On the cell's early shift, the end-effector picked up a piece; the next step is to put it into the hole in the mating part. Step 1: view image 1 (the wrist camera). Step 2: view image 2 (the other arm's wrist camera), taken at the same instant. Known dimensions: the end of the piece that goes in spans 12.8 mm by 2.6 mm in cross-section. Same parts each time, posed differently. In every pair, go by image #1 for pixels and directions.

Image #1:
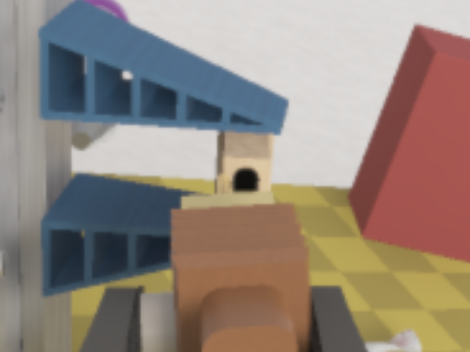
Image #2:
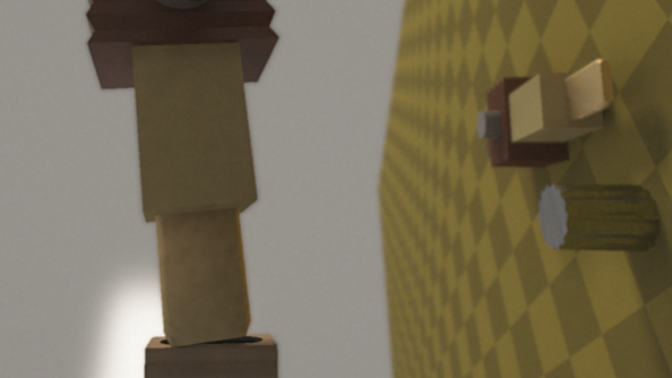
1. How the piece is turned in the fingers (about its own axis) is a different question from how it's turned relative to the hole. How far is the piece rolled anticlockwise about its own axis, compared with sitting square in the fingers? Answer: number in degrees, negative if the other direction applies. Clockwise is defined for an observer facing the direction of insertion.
3
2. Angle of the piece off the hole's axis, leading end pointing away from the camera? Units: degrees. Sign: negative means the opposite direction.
6
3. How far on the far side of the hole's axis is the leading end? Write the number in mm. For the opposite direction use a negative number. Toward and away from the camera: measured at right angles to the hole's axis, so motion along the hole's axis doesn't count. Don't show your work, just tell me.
0
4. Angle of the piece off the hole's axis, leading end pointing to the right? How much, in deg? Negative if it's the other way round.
-4
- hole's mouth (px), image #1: [244, 204]

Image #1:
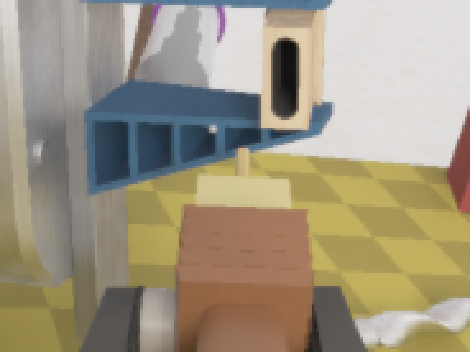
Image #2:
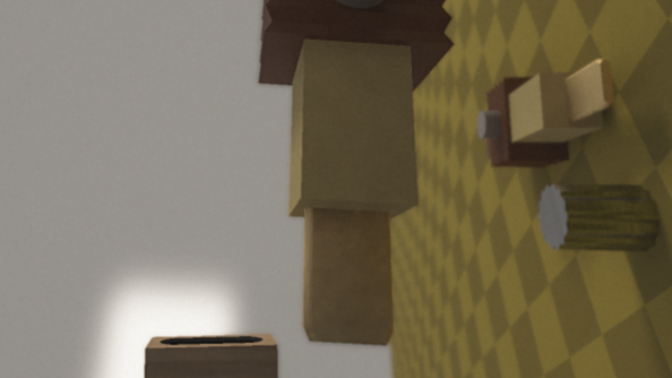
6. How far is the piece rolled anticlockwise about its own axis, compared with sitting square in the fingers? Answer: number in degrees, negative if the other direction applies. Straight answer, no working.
-2
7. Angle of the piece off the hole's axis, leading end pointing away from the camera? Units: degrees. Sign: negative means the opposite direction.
-2
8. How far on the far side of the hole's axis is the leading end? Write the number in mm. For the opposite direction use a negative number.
20
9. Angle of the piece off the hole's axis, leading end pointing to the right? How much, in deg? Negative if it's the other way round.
-7
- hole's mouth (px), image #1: [285, 79]

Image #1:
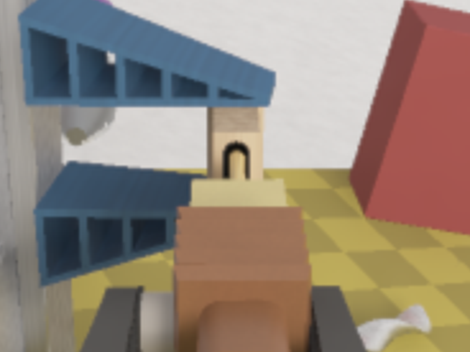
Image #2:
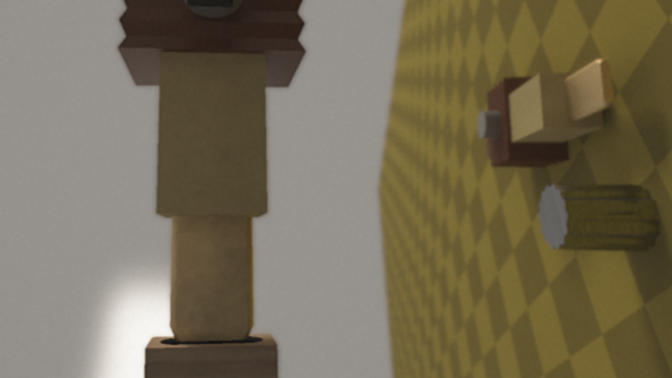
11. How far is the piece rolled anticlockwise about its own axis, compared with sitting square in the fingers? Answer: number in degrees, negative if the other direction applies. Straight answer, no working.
0
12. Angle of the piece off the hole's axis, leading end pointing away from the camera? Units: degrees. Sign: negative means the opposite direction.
0
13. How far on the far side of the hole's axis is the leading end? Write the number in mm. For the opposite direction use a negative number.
0
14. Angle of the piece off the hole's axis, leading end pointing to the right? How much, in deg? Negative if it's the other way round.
0
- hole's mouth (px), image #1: [236, 179]

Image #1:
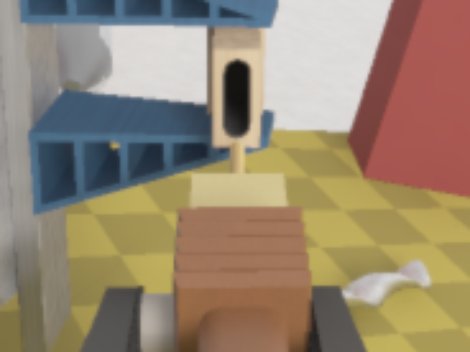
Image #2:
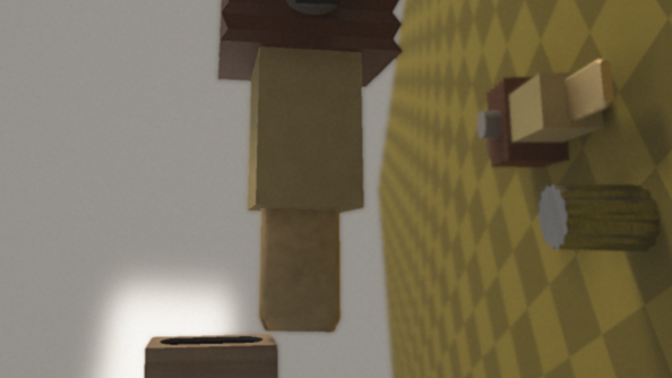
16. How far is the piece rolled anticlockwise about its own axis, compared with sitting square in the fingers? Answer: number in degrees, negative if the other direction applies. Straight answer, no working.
0
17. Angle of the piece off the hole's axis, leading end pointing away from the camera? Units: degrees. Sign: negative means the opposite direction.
-2
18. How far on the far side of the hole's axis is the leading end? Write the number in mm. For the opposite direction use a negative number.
13
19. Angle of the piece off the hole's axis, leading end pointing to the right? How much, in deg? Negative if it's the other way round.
0
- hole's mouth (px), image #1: [237, 99]

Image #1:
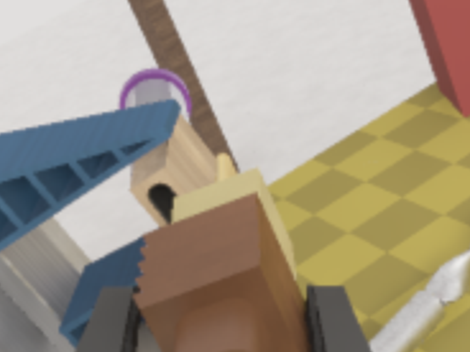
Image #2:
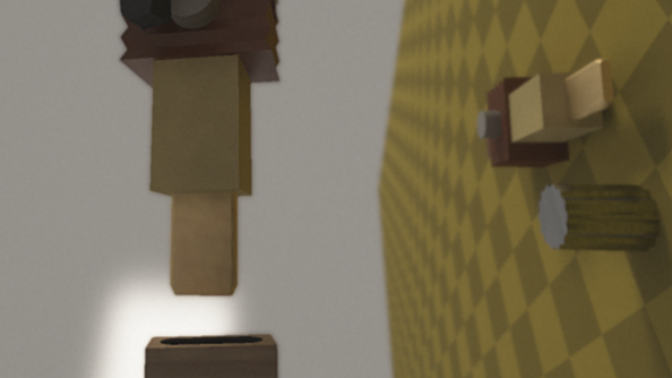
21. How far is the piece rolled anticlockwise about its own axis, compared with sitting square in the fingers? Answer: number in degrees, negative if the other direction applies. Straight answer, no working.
22
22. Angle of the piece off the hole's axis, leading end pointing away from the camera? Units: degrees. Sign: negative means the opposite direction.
0
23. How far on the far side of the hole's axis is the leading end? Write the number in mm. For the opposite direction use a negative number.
-10
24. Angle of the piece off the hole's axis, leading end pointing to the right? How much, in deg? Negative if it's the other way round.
0
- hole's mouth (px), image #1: [176, 214]
